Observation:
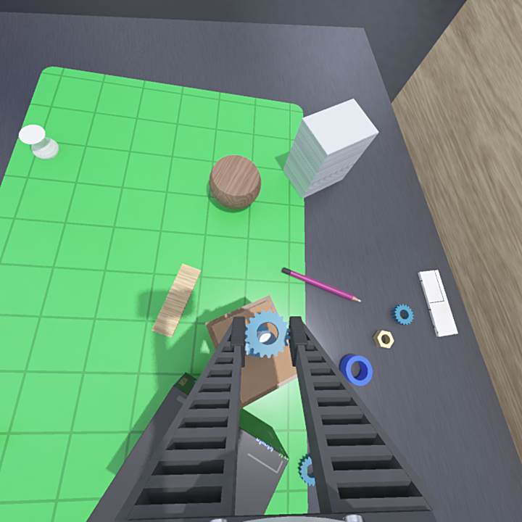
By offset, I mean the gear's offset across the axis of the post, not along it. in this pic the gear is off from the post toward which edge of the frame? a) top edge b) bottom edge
a
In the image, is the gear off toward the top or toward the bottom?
Top
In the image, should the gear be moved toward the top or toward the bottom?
Bottom
